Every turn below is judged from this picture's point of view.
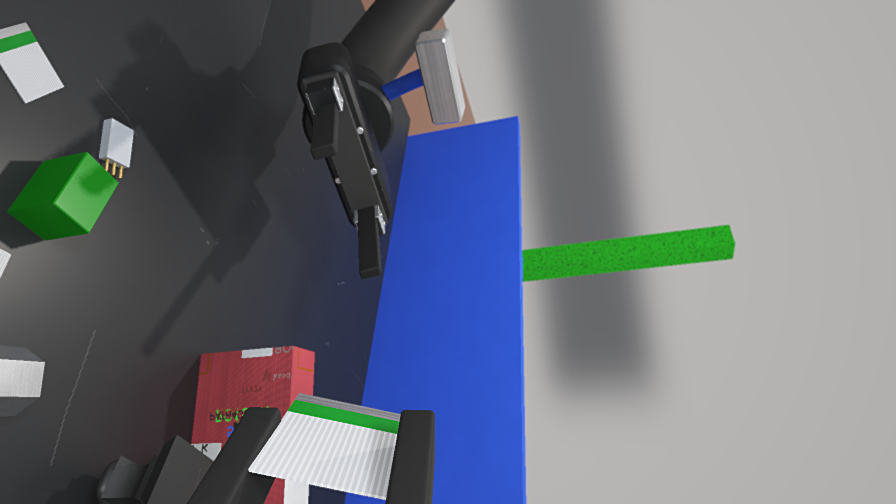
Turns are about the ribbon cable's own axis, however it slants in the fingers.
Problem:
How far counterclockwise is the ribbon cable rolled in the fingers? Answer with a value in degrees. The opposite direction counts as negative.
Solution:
-12
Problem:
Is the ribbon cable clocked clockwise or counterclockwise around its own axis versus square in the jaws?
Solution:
clockwise
